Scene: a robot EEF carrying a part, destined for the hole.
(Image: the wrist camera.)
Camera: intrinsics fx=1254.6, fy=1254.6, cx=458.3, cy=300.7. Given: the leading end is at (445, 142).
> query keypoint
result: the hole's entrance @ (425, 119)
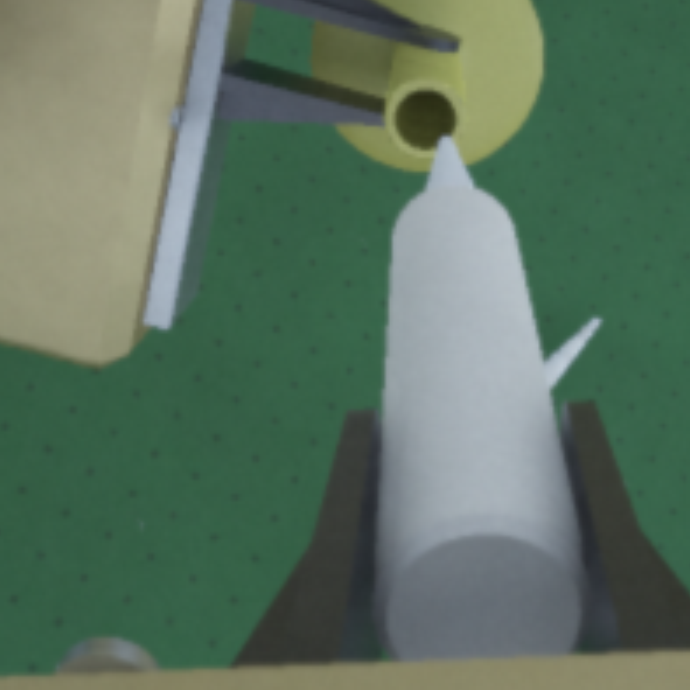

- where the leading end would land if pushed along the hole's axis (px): (444, 110)

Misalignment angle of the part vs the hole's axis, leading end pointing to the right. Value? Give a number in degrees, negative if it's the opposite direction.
-1

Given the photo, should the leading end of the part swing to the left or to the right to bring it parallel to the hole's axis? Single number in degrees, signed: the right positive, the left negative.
1
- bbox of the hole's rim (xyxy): [394, 88, 456, 150]
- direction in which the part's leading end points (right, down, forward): [-0.03, -0.37, 0.93]
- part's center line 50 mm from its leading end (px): (454, 246)

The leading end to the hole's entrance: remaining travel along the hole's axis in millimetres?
Hard to tell when looking along the axis: about 17 to 40 mm. A side view would settle it.

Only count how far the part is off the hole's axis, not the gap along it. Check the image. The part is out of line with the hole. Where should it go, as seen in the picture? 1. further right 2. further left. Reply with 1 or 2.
2

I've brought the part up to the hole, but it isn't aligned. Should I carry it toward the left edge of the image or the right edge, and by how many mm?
The left edge, 3.4 mm
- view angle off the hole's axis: 14°

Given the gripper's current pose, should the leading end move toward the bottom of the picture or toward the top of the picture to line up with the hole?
down

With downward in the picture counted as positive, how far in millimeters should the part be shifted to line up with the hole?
+1.7 mm
